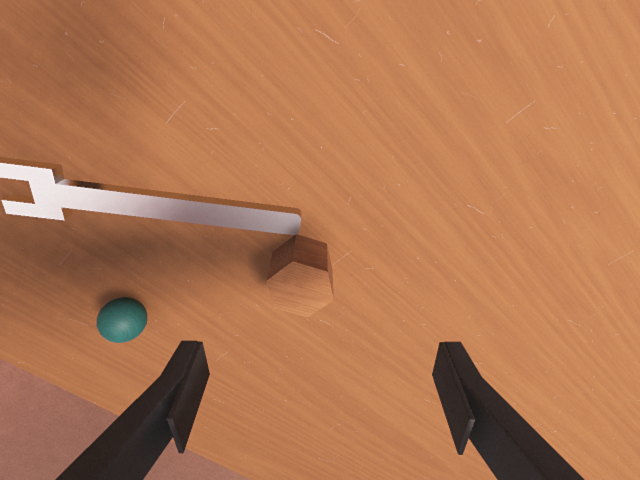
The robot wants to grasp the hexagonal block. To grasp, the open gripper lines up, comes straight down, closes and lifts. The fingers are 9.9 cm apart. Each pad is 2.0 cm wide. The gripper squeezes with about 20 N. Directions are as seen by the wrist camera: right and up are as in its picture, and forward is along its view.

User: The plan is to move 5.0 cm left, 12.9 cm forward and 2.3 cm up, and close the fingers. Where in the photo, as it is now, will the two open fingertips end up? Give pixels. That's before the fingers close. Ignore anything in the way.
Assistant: (196, 274) and (320, 275)

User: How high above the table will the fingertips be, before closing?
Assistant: 1.9 cm

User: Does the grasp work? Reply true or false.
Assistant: false
